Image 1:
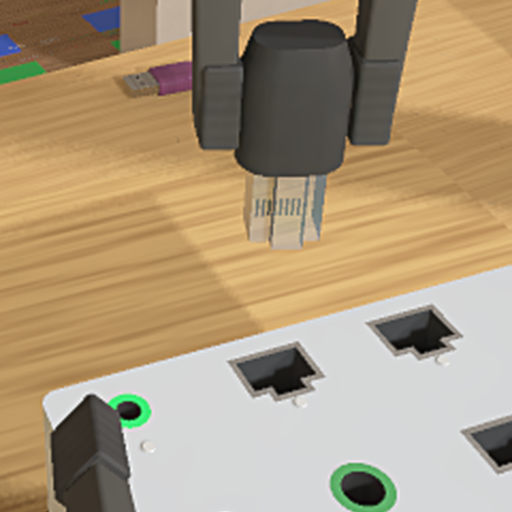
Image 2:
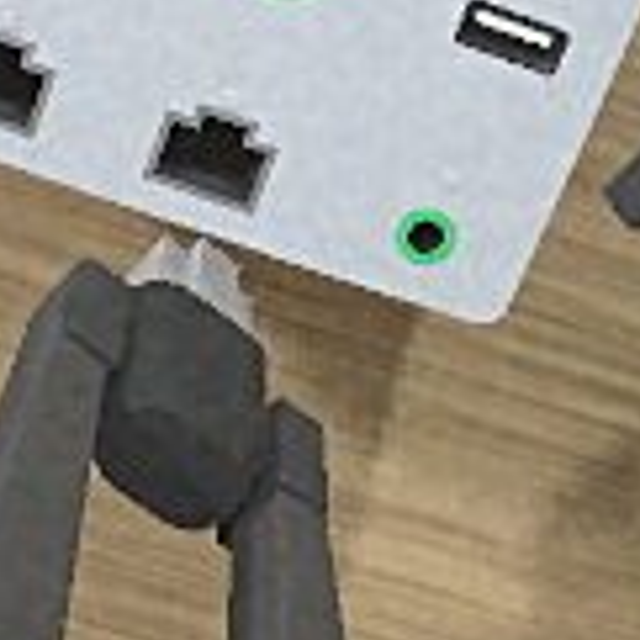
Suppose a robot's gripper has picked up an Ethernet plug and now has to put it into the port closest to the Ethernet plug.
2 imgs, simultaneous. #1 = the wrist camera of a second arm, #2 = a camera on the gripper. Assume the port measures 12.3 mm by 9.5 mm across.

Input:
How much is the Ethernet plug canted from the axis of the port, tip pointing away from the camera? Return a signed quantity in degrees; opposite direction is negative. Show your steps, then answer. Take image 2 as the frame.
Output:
Tip at (188, 286)
30 mm back along its center line: (176, 427)
If it were straight, that would be at (176, 427)
The difference has a component of 0.0 px nearer to the camera
At about 9.51 px/mm, that's 0.0 / 9.51 = 0.0 mm
Its rear end leans asin(0.0 / 30) = 0° that way
Final answer: 0

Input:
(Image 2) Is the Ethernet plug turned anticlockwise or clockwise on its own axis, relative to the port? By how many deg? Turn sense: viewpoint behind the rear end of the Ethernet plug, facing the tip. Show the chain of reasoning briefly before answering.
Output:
Across its tip, its midline runs from (145, 255) to (230, 317)
Matched to the port, that would run from (137, 269) to (239, 304)
So it's rolled about 19° clockwise
Final answer: 19 deg clockwise

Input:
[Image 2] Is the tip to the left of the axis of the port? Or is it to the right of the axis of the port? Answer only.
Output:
Left

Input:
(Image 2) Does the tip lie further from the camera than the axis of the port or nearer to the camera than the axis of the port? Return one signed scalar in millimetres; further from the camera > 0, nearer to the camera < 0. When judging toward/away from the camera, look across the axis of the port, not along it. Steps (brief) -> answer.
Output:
Image 2: tip at (188, 286), port at (210, 163)
Image 1: tip at (280, 229), port at (275, 369)
Let g be the gap along the axis, d the offset away from image 2's camera, and s the offset to the right in image 2
s ≈ -1.3 mm
In image 2 it looks 13.4 mm out along the axis: 0.36 g + 0.93 d + 0.01 s = 13.4
In image 1 it looks 23.0 mm out along the axis: 0.71 g + 0.47 d - 0.53 s = 23.0
Solving: g = 29.4 mm, d = 3.0 mm
Final answer: +3.0

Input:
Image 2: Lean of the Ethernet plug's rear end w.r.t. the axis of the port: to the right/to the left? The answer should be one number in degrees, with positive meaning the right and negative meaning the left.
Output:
0
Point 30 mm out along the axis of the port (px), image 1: (288, 238)
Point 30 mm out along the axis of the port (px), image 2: (202, 263)
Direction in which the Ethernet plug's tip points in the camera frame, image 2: [0.00, -0.29, 0.96]
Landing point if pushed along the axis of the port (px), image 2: (197, 186)
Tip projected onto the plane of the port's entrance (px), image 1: (268, 355)

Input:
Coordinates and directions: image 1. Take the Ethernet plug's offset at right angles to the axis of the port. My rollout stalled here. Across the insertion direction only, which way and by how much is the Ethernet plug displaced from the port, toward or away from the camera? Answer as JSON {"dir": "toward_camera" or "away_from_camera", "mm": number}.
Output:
{"dir": "away_from_camera", "mm": 3.1}
